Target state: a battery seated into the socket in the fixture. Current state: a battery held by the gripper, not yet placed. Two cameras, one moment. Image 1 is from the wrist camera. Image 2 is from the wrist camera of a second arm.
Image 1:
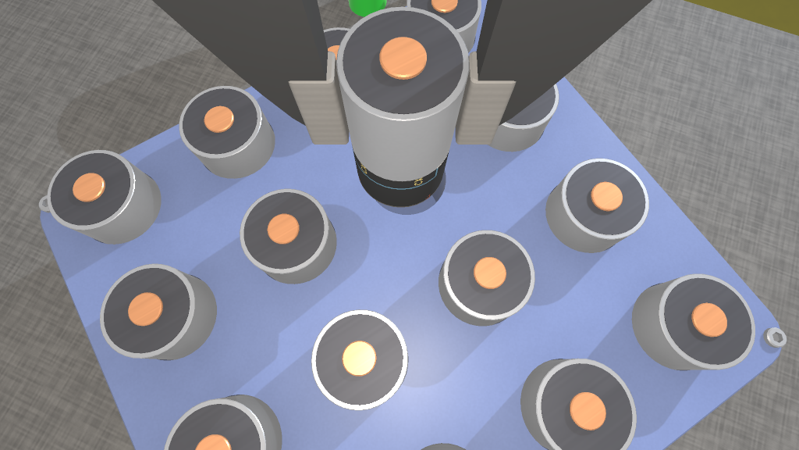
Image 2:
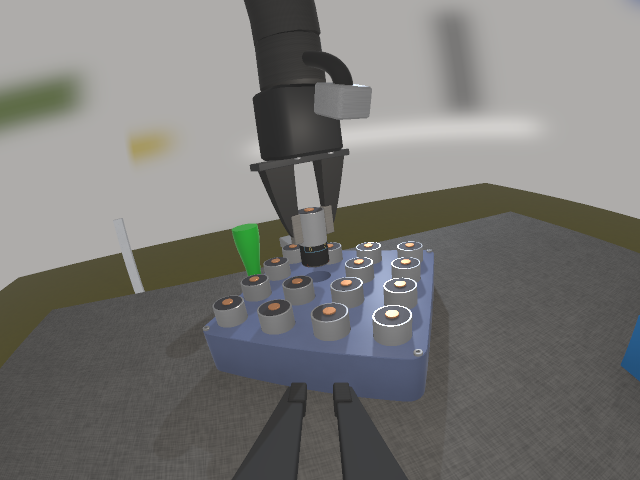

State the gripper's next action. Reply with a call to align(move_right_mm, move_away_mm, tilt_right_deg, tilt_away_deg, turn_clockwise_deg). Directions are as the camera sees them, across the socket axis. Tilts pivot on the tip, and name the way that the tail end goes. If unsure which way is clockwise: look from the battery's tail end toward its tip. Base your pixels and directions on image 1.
align(2.0, 3.9, -1, 1, 0)
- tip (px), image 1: (400, 167)
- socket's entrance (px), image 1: (406, 177)
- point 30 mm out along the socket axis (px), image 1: (407, 133)
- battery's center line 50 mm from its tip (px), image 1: (403, 60)
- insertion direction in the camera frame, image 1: [0.00, 0.30, 0.95]
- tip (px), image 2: (315, 262)
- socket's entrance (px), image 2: (317, 276)
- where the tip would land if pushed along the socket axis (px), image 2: (318, 278)
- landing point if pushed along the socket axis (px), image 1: (400, 188)

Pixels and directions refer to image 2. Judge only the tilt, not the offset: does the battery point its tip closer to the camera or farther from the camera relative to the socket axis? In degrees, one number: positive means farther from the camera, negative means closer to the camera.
0
